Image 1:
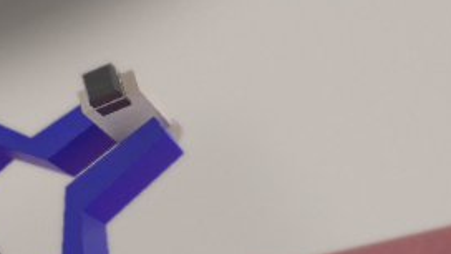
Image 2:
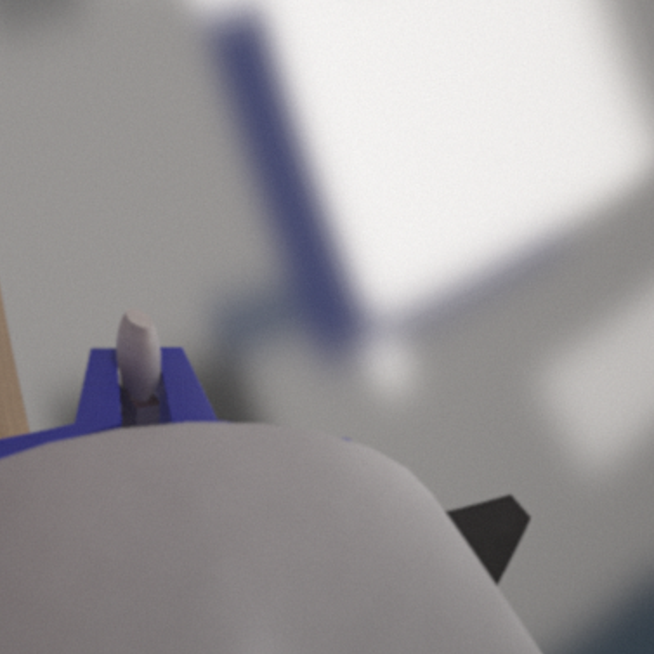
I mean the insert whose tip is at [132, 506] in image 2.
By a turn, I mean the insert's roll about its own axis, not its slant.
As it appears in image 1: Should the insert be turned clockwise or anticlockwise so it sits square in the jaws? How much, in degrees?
anticlockwise, 18°
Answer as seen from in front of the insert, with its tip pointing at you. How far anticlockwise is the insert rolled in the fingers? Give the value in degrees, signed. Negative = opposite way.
-18
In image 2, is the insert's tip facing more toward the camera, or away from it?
away
